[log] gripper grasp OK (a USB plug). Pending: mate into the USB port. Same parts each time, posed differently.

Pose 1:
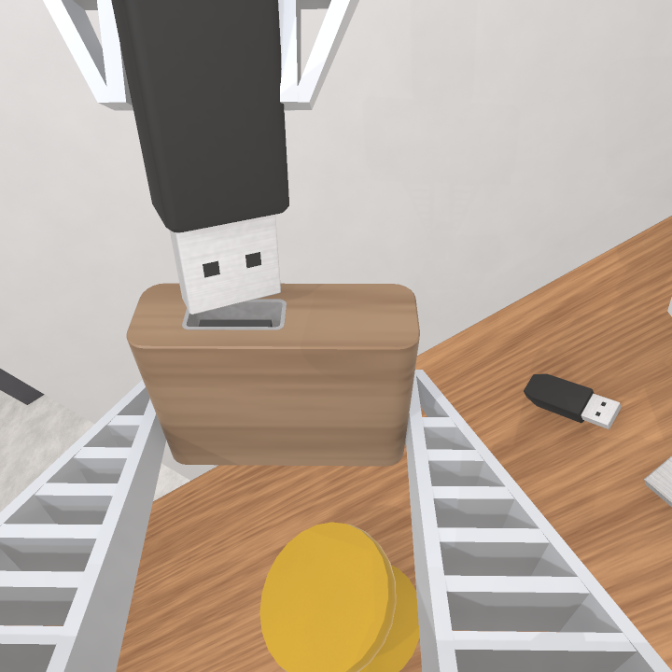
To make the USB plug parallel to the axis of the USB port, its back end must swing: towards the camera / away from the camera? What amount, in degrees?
10° towards
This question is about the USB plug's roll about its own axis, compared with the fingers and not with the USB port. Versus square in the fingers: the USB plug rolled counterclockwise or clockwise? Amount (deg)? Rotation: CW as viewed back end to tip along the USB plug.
27° counterclockwise
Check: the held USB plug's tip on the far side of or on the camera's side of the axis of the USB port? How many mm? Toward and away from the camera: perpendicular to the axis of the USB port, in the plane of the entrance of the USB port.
0 mm
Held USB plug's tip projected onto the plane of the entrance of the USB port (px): (235, 314)
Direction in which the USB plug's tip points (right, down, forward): [0.01, 0.82, 0.58]

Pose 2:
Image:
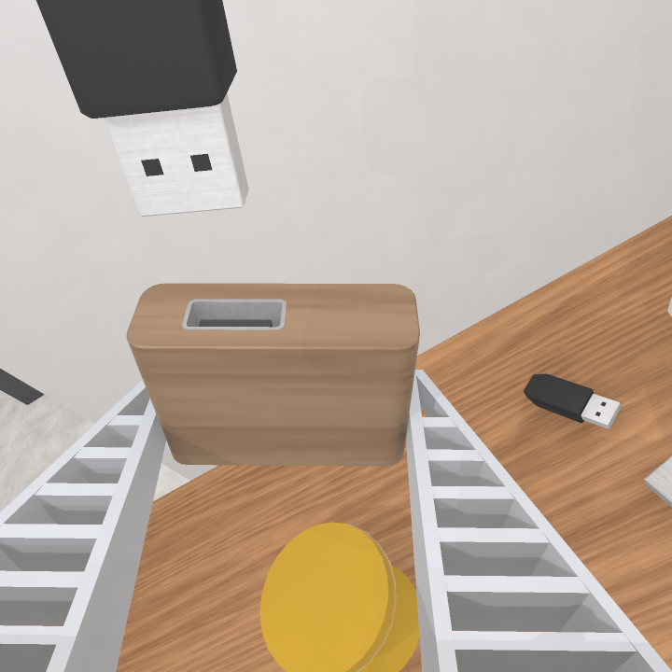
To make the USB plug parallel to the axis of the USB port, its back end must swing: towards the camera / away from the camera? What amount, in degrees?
6° towards
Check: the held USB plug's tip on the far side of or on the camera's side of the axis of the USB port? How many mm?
2 mm to the far side
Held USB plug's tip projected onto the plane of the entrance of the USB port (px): (218, 308)
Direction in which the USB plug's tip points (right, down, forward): [0.11, 0.75, 0.66]

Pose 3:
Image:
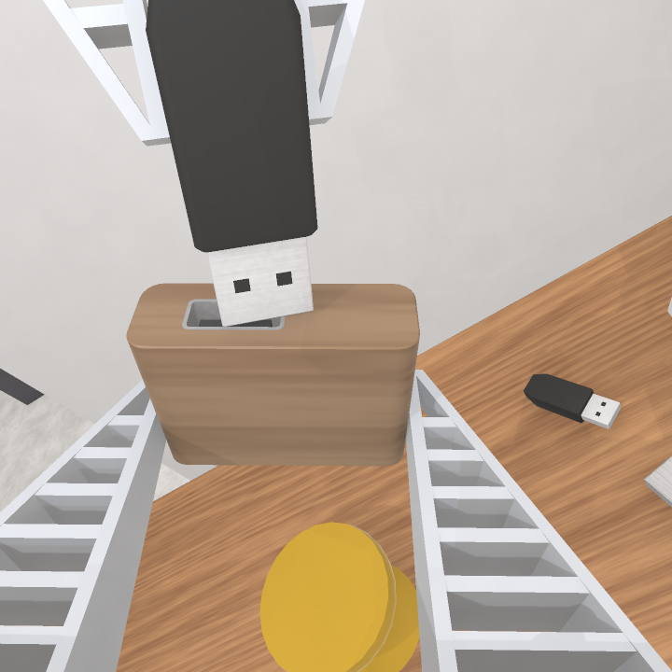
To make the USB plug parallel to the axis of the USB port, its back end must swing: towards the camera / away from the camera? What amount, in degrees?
10° towards
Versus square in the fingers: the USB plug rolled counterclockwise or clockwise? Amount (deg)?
0°
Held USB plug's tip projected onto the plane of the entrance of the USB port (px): (267, 313)
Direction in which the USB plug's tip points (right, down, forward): [0.06, 0.80, 0.60]

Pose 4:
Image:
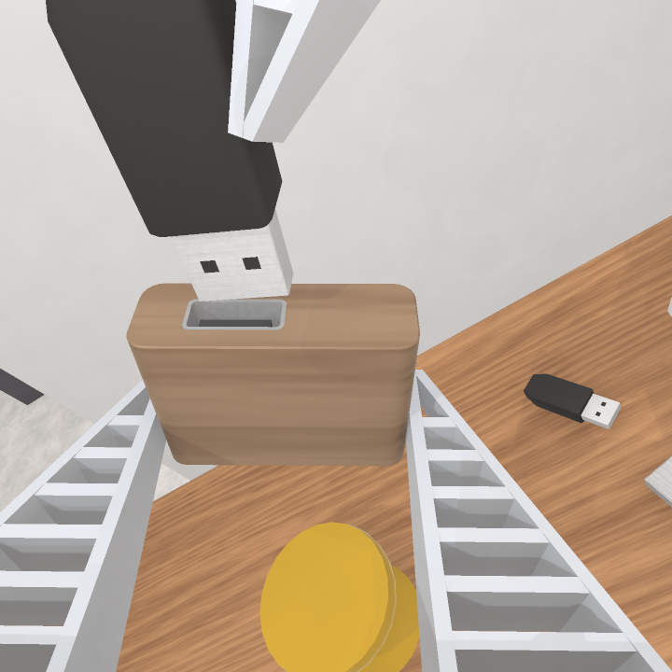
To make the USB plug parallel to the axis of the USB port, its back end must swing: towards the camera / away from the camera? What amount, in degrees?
2° towards
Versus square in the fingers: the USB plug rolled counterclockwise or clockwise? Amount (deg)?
32° counterclockwise
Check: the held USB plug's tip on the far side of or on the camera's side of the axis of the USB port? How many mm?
0 mm
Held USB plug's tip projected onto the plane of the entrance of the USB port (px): (250, 310)
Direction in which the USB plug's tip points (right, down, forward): [0.16, 0.69, 0.71]

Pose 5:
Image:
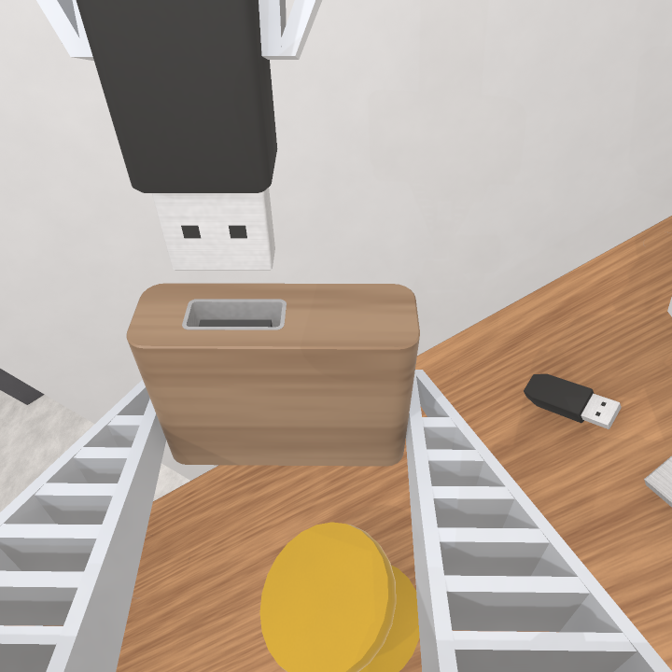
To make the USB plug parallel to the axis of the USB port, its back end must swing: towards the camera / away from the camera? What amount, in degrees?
0°
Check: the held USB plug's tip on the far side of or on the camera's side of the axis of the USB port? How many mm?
0 mm
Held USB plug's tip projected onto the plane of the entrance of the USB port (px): (235, 314)
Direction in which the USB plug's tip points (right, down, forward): [0.01, 0.69, 0.72]

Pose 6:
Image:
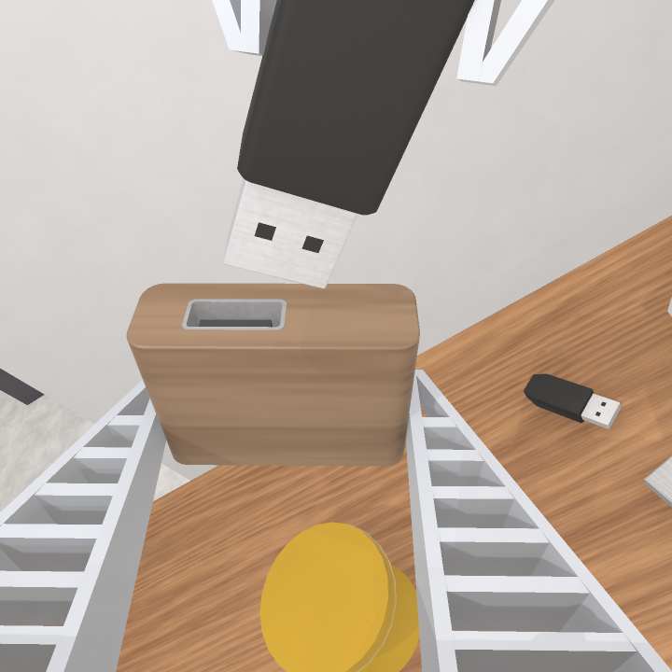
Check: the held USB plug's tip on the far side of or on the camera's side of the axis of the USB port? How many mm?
5 mm to the camera's side
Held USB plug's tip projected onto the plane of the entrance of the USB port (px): (282, 331)
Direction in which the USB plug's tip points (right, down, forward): [-0.34, 0.68, 0.65]

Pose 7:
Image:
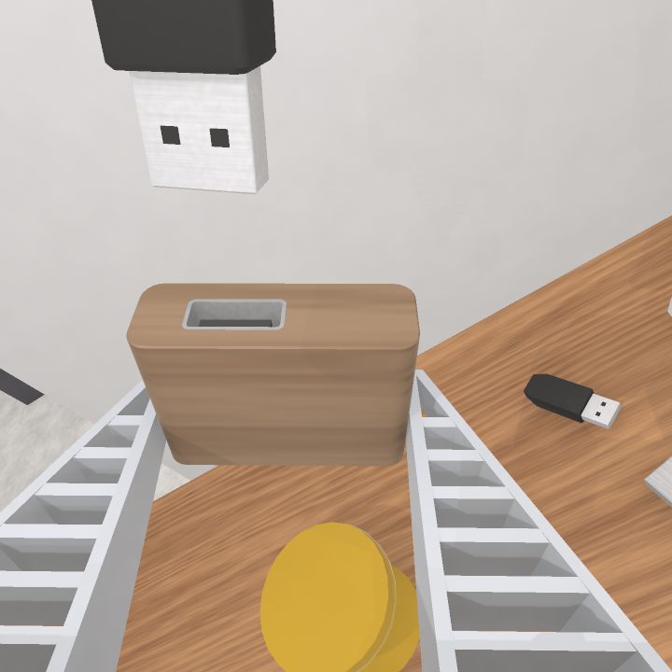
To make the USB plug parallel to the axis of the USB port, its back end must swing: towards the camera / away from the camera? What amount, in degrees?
11° towards
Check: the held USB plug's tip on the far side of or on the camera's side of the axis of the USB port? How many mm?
0 mm
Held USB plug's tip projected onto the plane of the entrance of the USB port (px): (235, 314)
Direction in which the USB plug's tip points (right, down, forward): [0.01, 0.82, 0.57]

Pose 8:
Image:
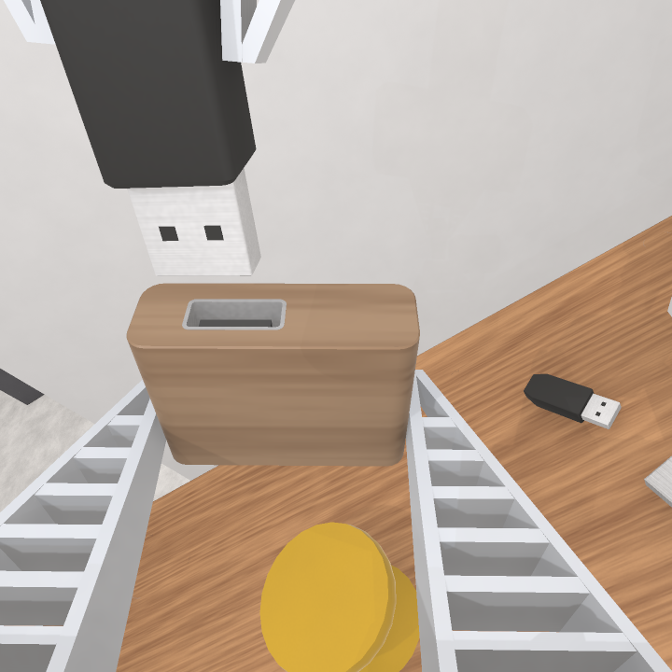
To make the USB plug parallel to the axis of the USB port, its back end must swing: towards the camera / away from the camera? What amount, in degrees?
9° towards
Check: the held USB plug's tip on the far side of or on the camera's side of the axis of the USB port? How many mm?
1 mm to the camera's side
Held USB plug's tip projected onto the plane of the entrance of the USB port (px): (221, 324)
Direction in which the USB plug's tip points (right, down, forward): [0.09, 0.79, 0.61]
